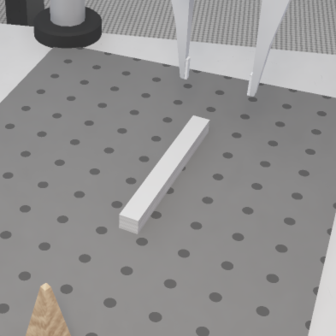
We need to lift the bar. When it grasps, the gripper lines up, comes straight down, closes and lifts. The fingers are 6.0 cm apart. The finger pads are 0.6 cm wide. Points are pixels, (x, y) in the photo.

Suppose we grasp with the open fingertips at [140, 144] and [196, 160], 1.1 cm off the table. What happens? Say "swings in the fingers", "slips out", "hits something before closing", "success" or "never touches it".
success
